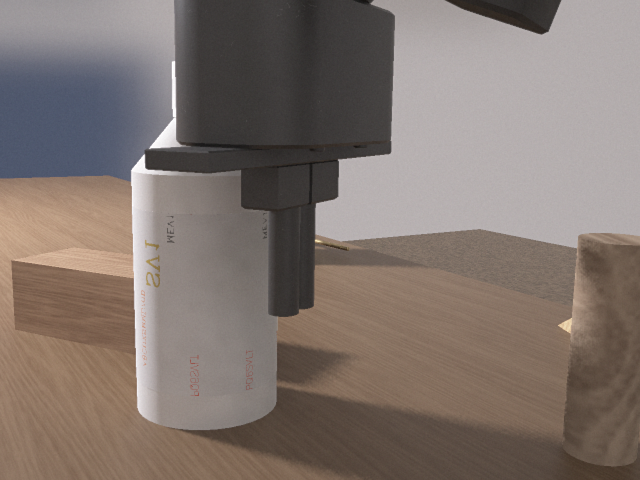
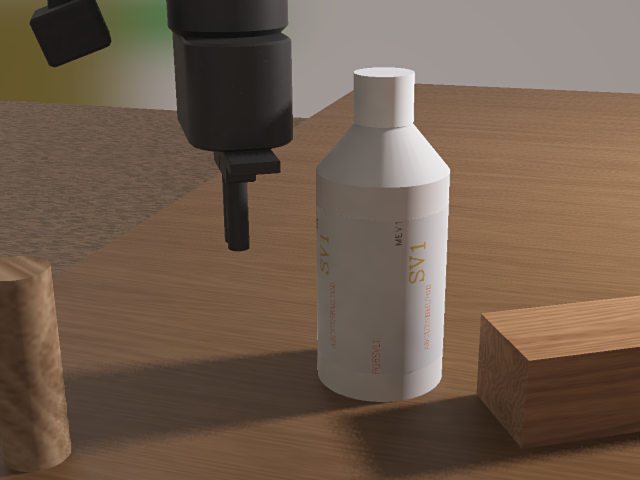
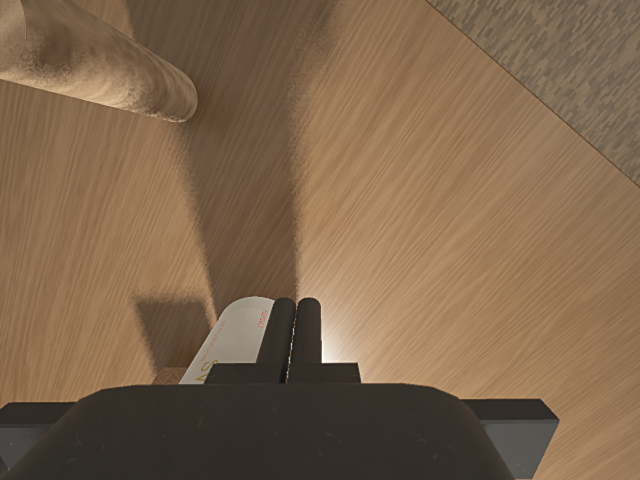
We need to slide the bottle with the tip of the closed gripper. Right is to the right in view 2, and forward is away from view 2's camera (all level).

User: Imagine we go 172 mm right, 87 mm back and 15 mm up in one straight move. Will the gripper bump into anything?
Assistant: Yes.
